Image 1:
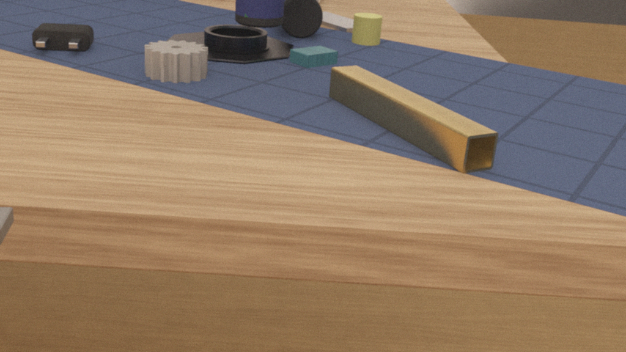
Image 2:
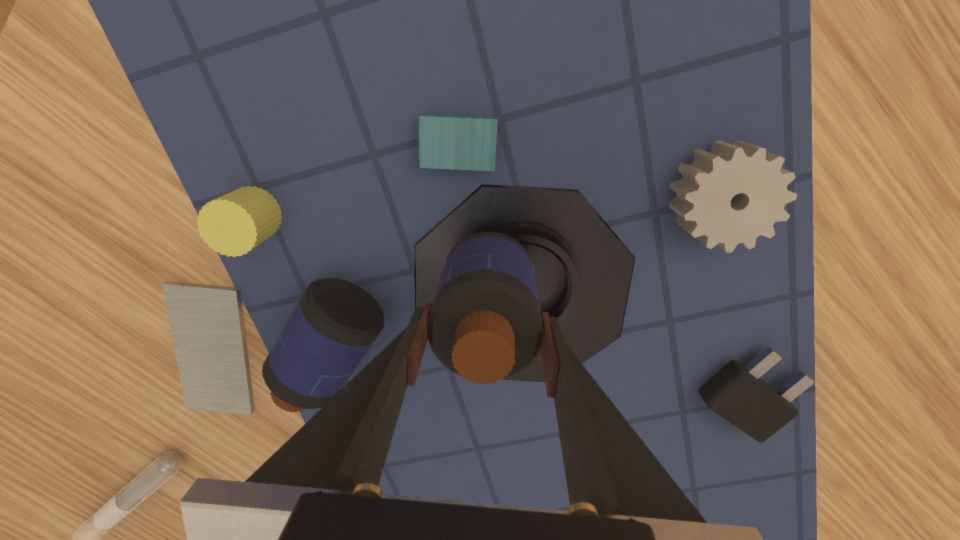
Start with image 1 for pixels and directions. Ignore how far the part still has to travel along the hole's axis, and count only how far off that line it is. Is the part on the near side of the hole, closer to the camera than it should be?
No
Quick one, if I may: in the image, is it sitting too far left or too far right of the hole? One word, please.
right
